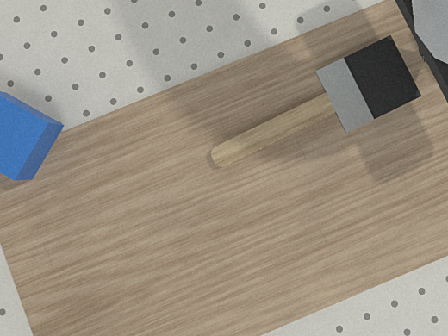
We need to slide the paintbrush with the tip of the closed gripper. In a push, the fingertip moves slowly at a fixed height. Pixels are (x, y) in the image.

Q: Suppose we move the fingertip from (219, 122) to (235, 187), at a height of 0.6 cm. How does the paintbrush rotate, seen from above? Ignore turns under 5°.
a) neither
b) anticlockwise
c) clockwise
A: b
